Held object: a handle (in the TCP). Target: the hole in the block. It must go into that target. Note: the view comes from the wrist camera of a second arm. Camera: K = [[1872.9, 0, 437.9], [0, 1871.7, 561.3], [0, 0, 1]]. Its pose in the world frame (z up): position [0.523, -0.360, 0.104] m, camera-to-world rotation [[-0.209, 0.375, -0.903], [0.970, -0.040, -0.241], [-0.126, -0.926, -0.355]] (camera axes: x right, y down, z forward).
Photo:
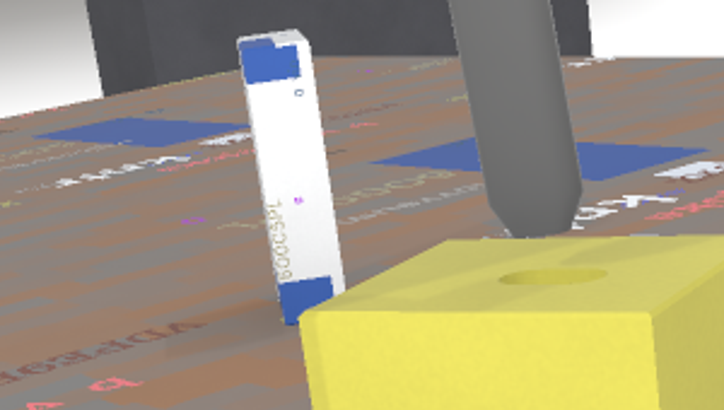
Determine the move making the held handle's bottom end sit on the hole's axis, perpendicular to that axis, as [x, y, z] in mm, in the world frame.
[2.2, 1.0, 0.0]
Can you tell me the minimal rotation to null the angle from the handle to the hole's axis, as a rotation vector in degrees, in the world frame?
[-5, 1, 0]
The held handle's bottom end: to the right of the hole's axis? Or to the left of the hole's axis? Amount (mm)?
0.6 mm left
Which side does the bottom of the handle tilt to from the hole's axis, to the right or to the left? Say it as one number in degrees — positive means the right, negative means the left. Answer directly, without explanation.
4
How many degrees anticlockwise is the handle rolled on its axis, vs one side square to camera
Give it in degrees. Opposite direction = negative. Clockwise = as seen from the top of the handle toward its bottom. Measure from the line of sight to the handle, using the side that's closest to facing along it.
-25
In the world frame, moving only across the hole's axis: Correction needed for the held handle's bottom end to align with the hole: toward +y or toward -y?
+y
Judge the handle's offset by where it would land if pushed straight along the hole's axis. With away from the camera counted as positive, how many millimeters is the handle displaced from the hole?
2.3 mm
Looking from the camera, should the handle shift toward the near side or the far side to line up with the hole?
Near side
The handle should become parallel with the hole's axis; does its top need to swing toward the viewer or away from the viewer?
toward
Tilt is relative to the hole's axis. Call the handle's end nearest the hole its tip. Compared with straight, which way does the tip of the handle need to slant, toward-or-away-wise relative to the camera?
Away from the camera
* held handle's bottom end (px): [542, 233]
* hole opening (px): [552, 276]
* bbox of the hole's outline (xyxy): [498, 269, 607, 284]
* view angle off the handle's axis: 81°
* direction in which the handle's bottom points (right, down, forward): [0.20, 0.93, 0.31]
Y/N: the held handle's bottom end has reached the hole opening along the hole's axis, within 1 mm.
no
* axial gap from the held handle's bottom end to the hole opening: 4.4 mm
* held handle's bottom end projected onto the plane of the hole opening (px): [546, 272]
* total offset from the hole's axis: 2.4 mm
